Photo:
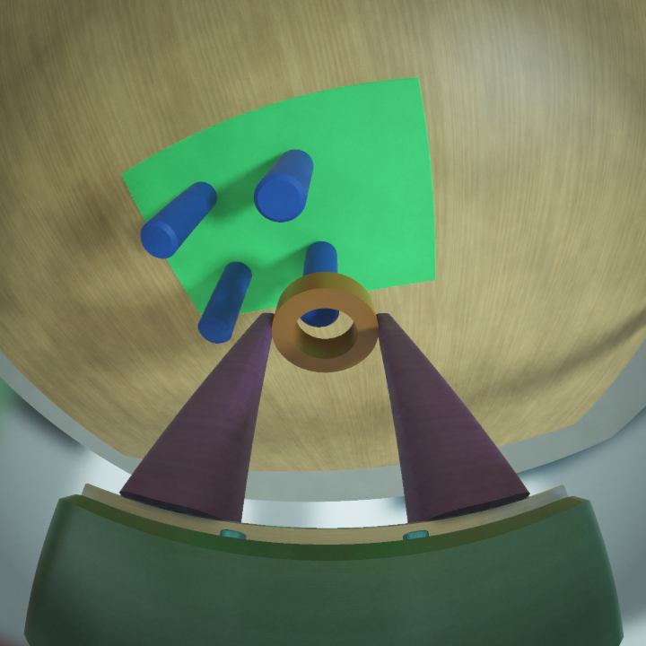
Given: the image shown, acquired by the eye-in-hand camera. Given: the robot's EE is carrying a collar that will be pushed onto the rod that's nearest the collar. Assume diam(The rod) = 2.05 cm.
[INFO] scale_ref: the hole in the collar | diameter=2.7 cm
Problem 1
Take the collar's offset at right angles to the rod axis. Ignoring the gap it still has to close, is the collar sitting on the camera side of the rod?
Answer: Yes

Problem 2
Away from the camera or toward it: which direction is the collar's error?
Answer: Toward the camera.

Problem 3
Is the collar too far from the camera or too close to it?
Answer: Too close to the camera, by 7.1 mm.

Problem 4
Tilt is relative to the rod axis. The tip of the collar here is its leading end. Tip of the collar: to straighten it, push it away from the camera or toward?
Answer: Toward

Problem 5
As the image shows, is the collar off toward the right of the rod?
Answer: Yes
